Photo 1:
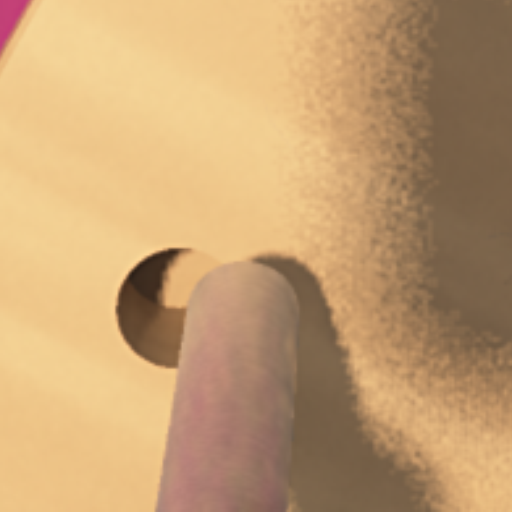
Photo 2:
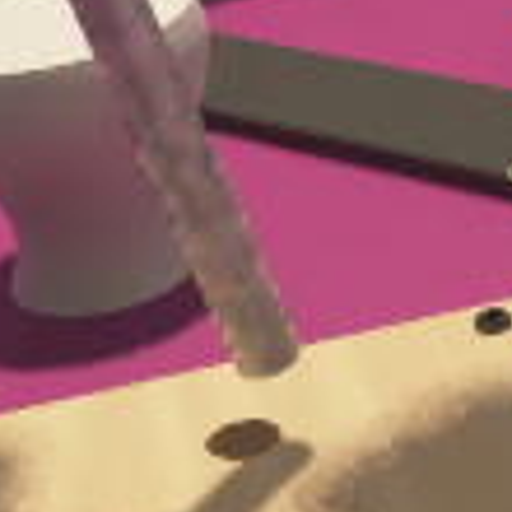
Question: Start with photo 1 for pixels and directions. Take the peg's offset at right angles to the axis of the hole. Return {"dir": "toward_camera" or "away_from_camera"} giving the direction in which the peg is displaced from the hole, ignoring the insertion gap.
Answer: {"dir": "toward_camera"}
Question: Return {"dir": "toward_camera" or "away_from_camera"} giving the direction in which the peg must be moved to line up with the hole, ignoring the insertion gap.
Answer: {"dir": "away_from_camera"}
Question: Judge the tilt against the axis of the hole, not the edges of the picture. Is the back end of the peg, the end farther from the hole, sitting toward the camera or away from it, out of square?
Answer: Away from it
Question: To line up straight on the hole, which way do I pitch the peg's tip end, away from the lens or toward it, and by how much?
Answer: Away from the lens, 11°
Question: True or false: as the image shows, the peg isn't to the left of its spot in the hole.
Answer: True
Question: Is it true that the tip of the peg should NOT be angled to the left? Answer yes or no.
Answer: no
